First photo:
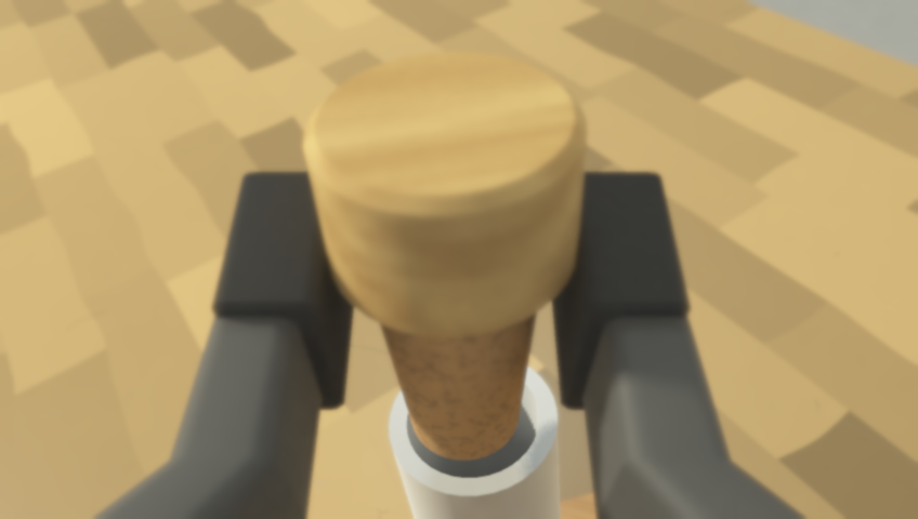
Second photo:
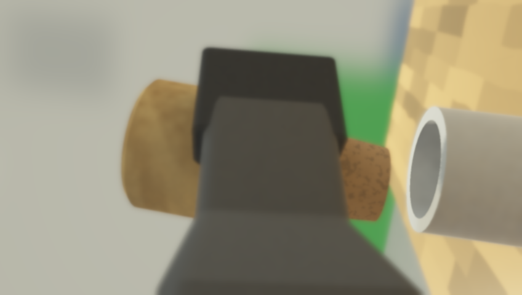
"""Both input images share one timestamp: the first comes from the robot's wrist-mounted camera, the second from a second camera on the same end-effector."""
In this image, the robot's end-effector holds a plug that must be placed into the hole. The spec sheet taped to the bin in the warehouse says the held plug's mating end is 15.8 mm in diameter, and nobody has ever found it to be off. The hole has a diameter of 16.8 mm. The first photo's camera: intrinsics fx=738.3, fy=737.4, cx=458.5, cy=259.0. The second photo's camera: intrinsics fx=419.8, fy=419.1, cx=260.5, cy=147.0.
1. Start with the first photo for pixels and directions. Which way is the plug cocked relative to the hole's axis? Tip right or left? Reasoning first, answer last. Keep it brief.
Tip at (465, 412)
30 mm back along its center line: (450, 211)
If it were straight, that would be at (430, 214)
The difference has a component of 20.8 px right
At about 11.51 px/mm, that's 20.8 / 11.51 = 1.8 mm
Its back end leans asin(1.8 / 30) = 3° that way, so its tip points left
Answer: Left
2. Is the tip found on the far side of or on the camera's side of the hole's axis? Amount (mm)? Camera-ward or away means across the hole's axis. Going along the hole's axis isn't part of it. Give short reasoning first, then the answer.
The first photo: tip at (465, 412), hole at (472, 417)
The second photo: tip at (379, 184), hole at (423, 169)
Let g be the gap along the axis, d the offset away from the first photo's camera, and s the offset to the right in the first photo
s ≈ -0.8 mm
In the first photo it looks 0.7 mm out along the axis: 0.56 g + 0.83 d + 0.01 s = 0.7
In the second photo it looks 6.4 mm out along the axis: 0.96 g + 0.19 d - 0.19 s = 6.4
Solving: g = 7.3 mm, d = -4.1 mm
Answer: 4.1 mm to the camera's side
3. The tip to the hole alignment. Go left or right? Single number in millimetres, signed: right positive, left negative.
0.8
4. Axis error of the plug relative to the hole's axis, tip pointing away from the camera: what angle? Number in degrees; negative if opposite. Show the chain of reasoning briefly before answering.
Tip at (465, 412)
30 mm back along its center line: (450, 211)
If it were straight, that would be at (430, 214)
The difference has a component of 0.1 px towards the camera
At about 7.37 px/mm, that's 0.1 / 7.37 = 0.0 mm
Its back end leans asin(0.0 / 30) = 0° that way
Answer: 0
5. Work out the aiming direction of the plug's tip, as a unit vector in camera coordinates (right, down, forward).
[0.05, 0.73, 0.69]
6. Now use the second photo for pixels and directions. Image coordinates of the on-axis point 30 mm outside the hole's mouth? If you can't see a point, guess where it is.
(248, 145)
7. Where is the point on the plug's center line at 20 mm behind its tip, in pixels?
(260, 162)
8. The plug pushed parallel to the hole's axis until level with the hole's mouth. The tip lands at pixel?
(425, 190)
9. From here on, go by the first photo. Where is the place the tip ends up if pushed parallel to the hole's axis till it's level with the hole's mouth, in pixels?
(471, 446)
